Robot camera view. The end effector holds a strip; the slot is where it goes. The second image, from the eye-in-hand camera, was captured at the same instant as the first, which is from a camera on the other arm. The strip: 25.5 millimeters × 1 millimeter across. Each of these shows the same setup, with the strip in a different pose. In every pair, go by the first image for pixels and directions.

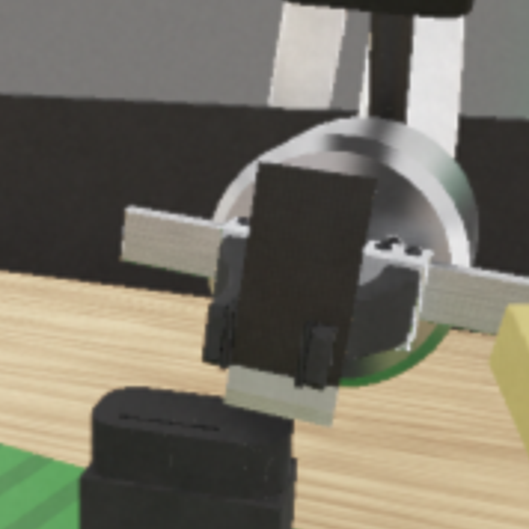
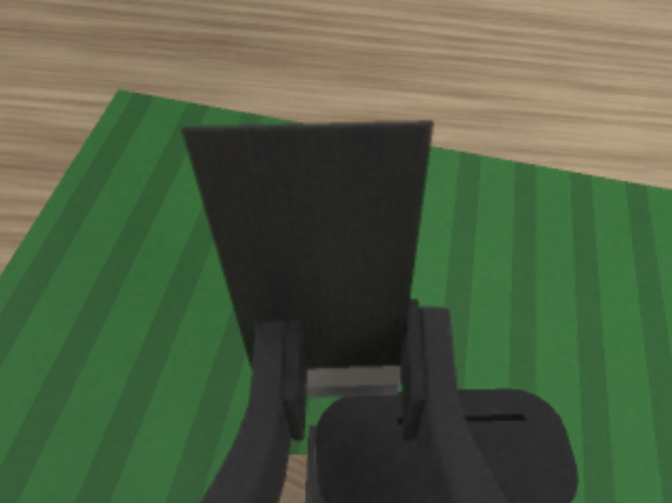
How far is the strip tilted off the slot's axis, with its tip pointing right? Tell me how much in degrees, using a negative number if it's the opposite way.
-5
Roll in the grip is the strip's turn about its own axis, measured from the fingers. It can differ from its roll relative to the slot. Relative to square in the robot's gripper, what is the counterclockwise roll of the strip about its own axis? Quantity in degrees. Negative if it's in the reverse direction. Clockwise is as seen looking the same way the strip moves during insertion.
+2
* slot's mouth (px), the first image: (168, 422)
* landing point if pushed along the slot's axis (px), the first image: (275, 441)

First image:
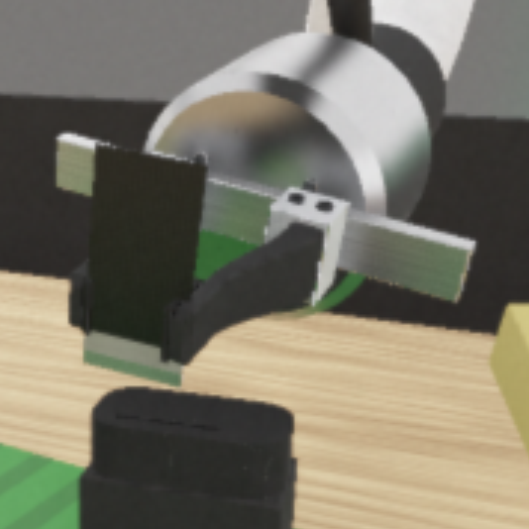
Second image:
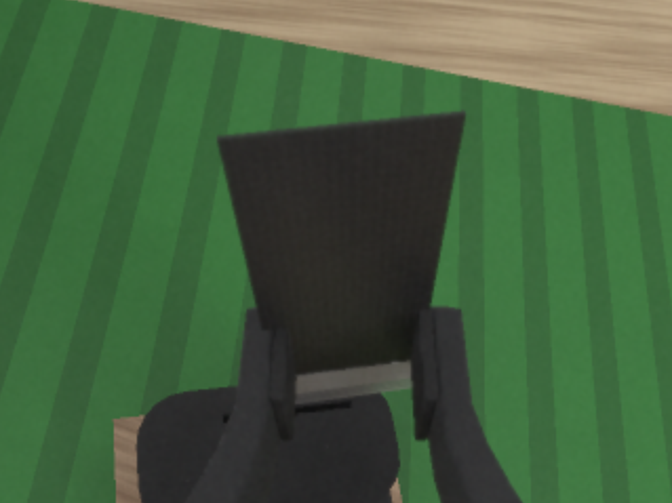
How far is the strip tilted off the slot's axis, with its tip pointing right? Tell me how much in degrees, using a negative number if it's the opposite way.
-4
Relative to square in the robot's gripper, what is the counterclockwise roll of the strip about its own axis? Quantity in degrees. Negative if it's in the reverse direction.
+9
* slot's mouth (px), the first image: (168, 422)
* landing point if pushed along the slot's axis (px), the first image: (130, 415)

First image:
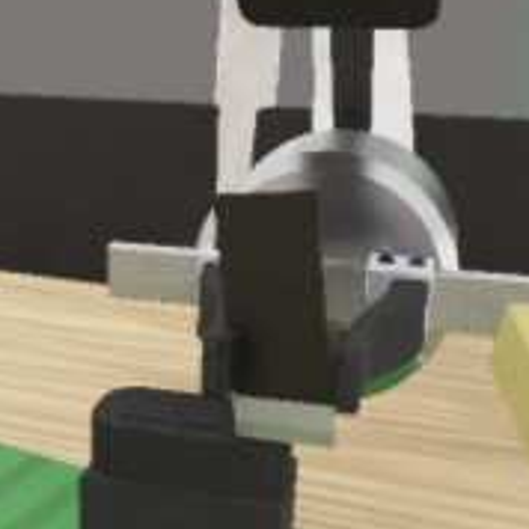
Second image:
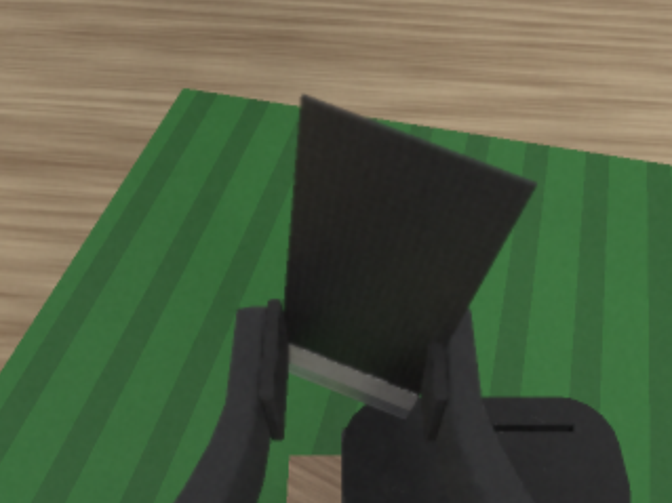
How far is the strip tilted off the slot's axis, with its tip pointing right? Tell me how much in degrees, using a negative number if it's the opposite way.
+8
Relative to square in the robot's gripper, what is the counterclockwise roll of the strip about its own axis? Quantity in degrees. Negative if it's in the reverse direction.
-20
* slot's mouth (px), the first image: (168, 422)
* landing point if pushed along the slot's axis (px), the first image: (284, 449)

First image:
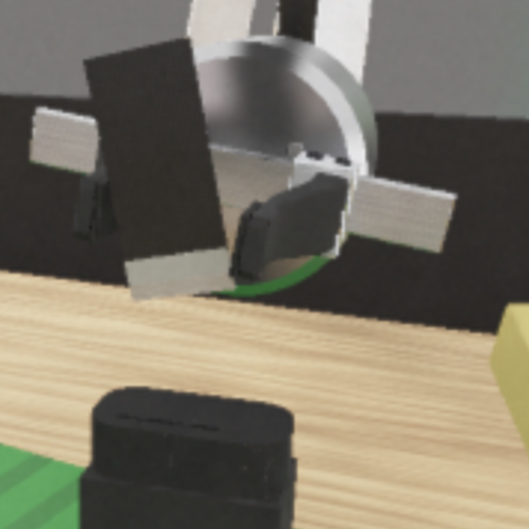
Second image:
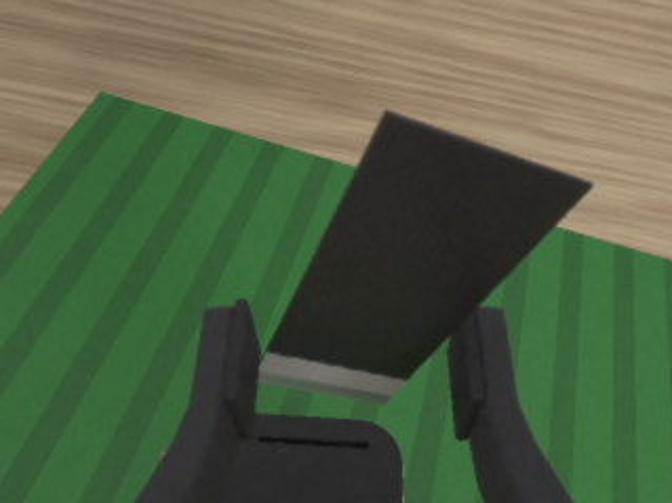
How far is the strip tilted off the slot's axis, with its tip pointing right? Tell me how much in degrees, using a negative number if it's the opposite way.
+12
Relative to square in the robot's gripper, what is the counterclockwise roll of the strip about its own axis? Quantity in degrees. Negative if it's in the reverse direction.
0
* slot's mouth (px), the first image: (168, 422)
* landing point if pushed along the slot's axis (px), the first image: (179, 417)

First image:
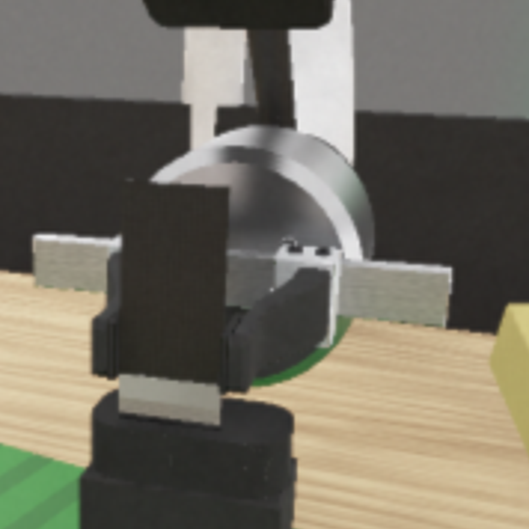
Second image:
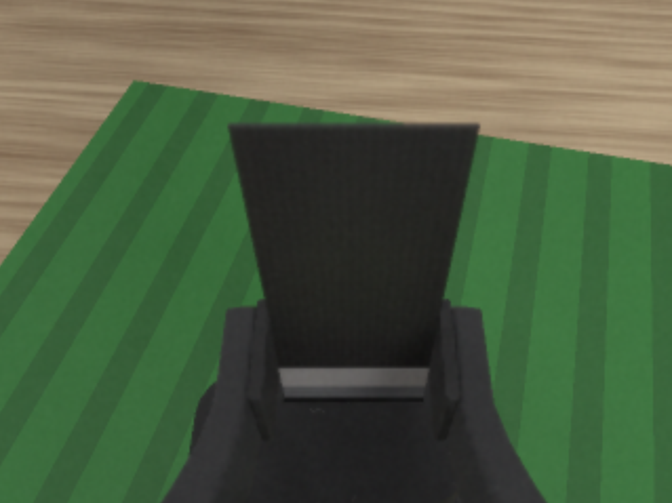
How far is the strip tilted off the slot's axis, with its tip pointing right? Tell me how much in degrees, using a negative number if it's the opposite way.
0
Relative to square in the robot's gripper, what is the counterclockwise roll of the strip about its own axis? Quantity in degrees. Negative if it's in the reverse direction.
0
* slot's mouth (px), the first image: (168, 422)
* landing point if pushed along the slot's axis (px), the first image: (168, 422)

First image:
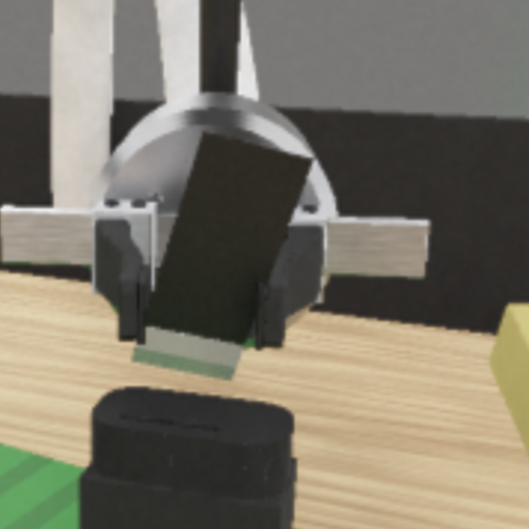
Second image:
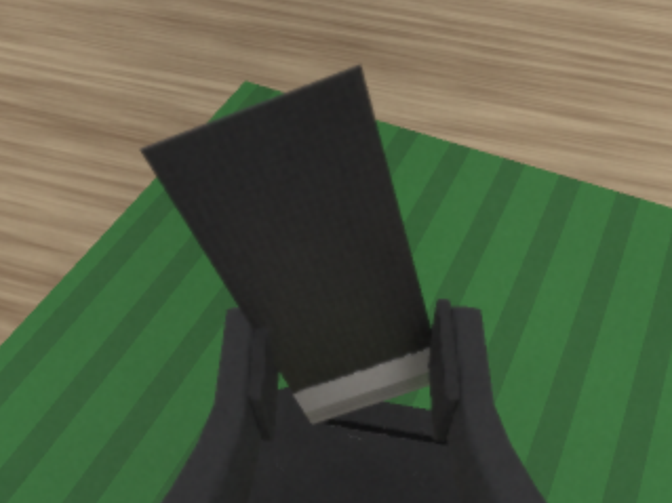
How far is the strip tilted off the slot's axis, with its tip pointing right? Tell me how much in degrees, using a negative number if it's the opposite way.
-15
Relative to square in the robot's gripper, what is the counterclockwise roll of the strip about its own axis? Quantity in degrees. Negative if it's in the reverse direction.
+11
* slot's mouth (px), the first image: (168, 422)
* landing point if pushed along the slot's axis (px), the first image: (179, 422)
